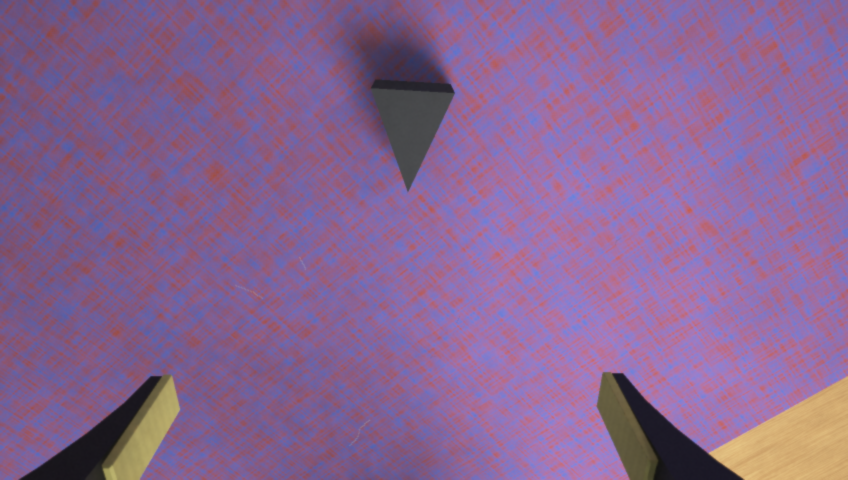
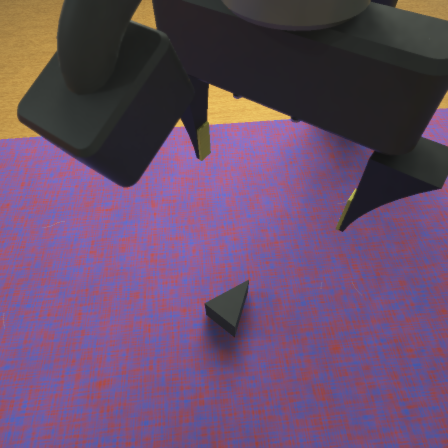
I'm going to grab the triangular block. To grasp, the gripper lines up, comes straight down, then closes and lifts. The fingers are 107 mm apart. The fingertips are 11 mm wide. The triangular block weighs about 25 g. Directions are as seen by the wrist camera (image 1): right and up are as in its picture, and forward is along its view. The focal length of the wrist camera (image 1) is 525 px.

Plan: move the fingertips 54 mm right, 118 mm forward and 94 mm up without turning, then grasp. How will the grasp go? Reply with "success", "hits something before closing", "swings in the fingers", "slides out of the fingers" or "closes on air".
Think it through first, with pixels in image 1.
Open fingertips: [406, 122] and [628, 123]
Their height above the table: 19 mm
Way in: a finger hits the triangular block at [401, 139].
Answer: hits something before closing
